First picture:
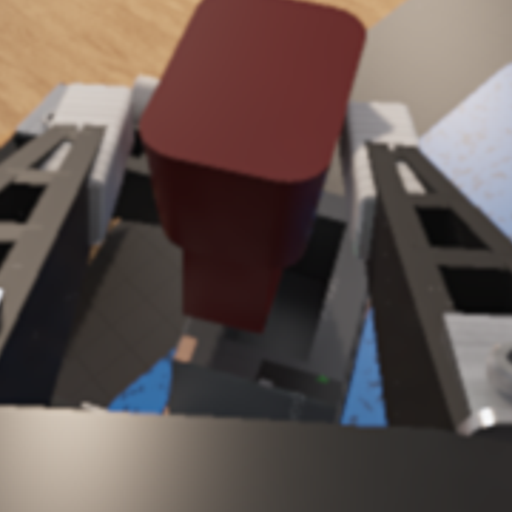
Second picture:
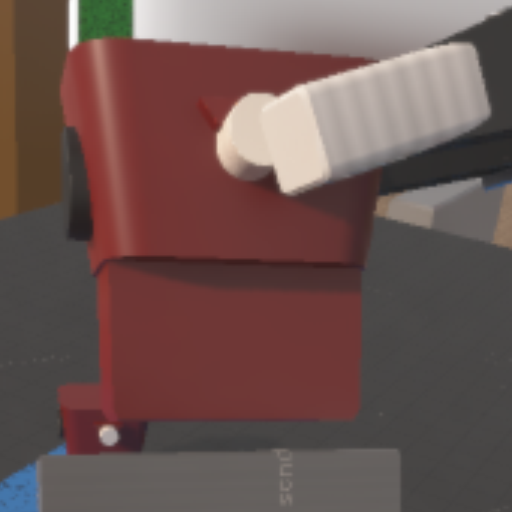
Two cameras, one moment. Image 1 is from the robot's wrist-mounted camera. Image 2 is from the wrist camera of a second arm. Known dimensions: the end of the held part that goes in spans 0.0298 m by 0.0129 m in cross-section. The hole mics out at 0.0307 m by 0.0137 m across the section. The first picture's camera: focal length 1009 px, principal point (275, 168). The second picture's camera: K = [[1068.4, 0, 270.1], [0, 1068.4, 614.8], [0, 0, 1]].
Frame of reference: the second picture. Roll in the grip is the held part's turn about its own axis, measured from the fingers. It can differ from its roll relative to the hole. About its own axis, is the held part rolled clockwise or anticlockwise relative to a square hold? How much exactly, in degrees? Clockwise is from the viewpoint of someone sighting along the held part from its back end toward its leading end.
clockwise, 13°

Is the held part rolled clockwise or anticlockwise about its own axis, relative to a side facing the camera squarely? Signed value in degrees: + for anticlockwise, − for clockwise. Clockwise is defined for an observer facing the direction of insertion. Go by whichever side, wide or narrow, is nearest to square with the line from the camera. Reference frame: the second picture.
12

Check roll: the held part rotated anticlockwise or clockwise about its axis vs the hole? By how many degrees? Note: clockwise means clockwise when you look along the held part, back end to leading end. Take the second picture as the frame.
anticlockwise, 1°

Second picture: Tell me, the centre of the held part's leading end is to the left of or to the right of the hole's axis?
right

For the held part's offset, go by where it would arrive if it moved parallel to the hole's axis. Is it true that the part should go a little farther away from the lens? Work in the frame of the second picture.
Yes

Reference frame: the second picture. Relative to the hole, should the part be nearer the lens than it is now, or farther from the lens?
Farther

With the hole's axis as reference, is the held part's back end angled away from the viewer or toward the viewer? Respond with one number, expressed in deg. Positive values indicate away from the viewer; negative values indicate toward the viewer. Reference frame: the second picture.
-2

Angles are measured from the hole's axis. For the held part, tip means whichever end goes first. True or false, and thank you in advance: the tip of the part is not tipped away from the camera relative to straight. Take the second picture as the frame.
False

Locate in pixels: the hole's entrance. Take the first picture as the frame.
(289, 276)

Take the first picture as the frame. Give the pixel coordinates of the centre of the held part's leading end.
(246, 256)

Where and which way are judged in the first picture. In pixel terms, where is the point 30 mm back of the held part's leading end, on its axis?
(256, 122)

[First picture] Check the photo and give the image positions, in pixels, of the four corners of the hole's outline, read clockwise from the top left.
(273, 201), (348, 222), (307, 362), (223, 338)

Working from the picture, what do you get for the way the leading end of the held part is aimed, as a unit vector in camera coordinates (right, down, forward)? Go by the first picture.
[-0.07, 0.70, 0.71]

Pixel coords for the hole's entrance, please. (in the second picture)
(207, 454)

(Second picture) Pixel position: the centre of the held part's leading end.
(228, 420)

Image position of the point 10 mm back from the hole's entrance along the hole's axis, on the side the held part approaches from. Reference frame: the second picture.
(205, 375)

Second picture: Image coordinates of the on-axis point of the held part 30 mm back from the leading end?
(225, 164)

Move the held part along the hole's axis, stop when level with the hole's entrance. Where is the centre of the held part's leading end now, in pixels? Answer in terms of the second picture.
(229, 452)

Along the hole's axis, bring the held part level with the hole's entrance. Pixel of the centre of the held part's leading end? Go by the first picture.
(244, 271)
